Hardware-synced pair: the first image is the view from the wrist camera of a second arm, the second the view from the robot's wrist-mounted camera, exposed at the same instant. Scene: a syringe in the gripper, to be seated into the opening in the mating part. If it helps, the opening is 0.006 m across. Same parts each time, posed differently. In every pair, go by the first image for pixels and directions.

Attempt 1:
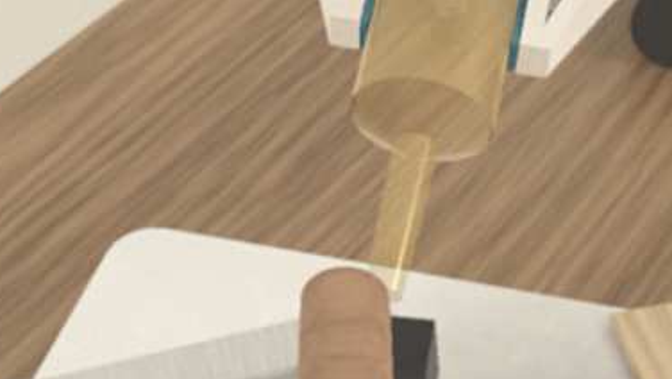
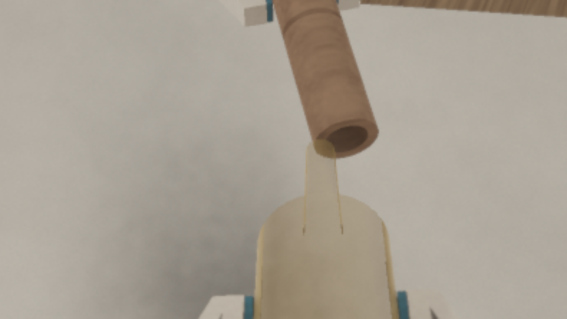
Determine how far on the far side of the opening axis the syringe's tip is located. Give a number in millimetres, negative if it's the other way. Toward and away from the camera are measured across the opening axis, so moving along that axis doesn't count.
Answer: 0.2

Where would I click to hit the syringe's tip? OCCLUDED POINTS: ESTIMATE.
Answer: [383, 294]

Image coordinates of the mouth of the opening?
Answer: [344, 300]

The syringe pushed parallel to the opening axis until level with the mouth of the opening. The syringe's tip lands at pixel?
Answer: [383, 301]

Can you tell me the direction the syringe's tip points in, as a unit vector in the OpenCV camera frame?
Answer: [-0.21, 0.93, -0.30]

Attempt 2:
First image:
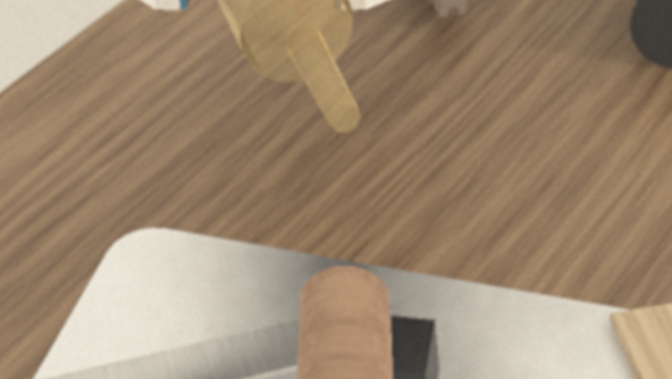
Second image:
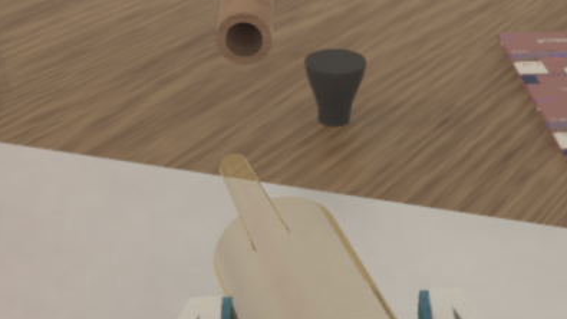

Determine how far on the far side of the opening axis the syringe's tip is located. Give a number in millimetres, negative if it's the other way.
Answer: 1.5

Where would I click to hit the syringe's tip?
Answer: [345, 118]

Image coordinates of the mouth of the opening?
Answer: [344, 300]

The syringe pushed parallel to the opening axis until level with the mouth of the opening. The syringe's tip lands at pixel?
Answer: [345, 311]

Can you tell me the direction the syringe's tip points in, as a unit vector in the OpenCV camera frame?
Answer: [0.31, 0.73, -0.61]

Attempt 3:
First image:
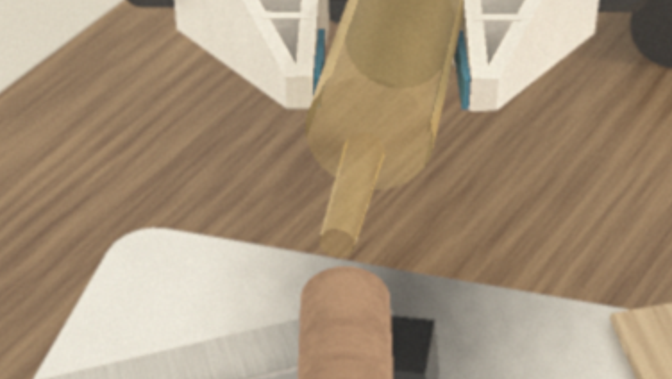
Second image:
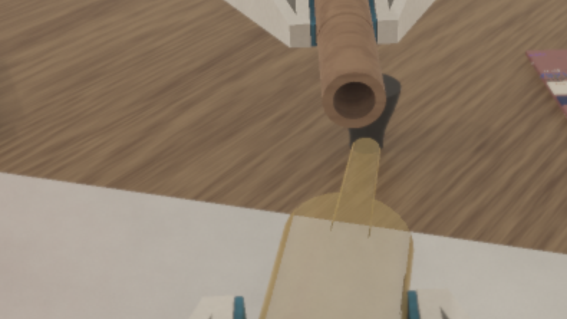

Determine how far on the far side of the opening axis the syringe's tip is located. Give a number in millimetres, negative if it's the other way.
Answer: 1.4

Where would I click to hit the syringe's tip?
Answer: [336, 243]

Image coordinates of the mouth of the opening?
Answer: [344, 300]

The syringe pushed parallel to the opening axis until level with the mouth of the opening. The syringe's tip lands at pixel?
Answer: [336, 311]

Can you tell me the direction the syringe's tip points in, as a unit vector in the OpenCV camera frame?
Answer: [-0.18, 0.72, -0.66]

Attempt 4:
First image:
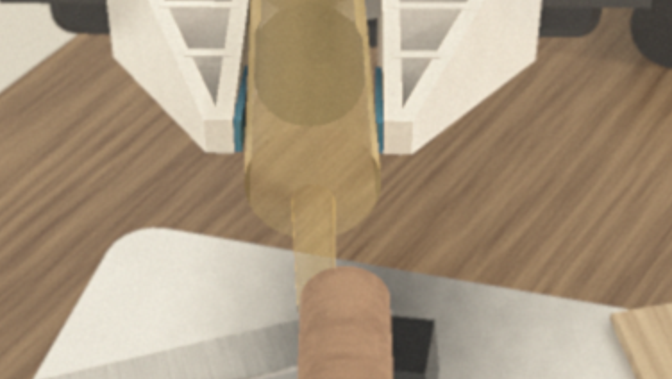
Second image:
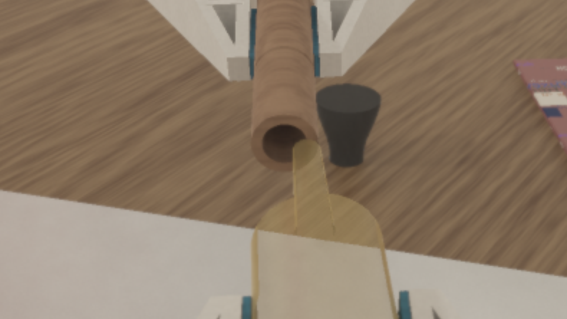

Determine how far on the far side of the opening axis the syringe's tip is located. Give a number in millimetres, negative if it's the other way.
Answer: 1.2

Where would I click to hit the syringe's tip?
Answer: [316, 307]

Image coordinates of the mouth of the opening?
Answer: [344, 300]

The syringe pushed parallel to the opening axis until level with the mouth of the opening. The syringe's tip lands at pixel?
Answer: [316, 309]

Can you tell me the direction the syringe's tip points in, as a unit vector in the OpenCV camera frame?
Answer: [0.04, 0.74, -0.67]
